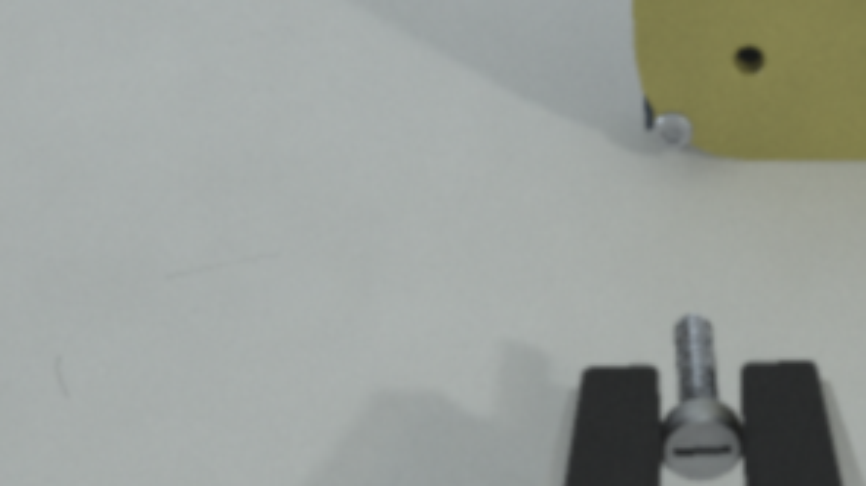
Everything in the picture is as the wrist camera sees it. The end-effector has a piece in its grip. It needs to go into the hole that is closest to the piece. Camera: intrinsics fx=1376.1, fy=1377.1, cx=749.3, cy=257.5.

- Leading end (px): (693, 328)
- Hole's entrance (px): (748, 61)
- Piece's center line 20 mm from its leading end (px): (702, 450)
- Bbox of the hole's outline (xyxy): [733, 46, 764, 76]
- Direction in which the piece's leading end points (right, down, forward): [-0.08, -0.51, 0.86]
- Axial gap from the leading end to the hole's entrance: 76.9 mm
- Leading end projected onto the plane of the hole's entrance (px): (720, 58)
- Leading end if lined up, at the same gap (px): (735, 333)
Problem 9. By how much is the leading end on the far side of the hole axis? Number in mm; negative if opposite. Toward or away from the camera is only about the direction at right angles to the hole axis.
-0.2
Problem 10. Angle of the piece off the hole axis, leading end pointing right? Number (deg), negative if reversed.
-5
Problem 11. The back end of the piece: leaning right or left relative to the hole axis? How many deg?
Right, 5°
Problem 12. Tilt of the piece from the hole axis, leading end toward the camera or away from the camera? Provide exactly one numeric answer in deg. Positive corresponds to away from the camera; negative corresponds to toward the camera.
-1
